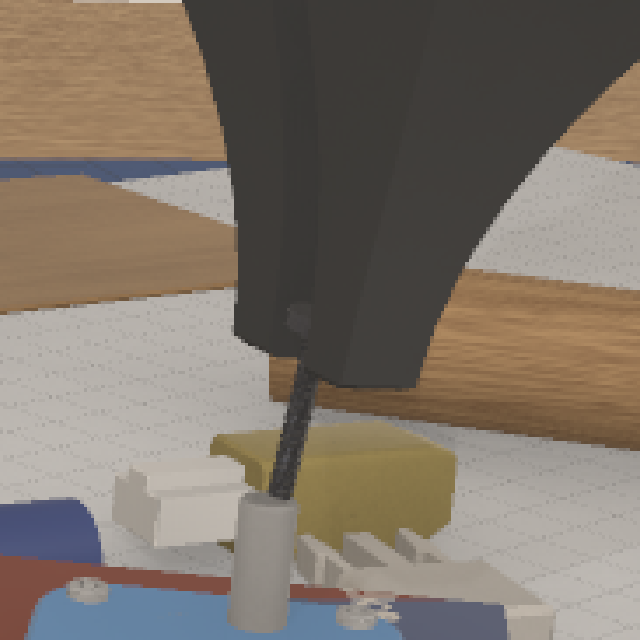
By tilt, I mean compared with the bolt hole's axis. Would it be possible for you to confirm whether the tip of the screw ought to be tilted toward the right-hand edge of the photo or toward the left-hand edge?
It ought to be tilted toward the right-hand edge.

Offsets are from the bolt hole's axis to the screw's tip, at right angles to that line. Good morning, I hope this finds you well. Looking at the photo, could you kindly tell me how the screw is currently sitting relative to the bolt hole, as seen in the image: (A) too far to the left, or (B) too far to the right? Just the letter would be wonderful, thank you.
B

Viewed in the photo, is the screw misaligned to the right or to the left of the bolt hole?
Right

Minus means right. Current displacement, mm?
-1 mm
